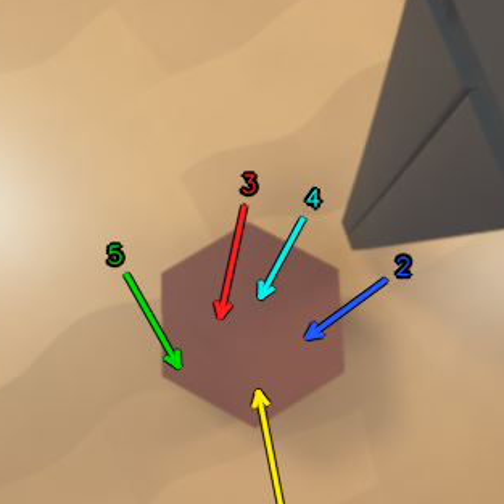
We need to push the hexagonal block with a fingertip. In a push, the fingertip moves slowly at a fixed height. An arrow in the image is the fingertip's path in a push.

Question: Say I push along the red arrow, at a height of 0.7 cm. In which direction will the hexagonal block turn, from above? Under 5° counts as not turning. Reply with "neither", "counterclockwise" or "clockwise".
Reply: counterclockwise
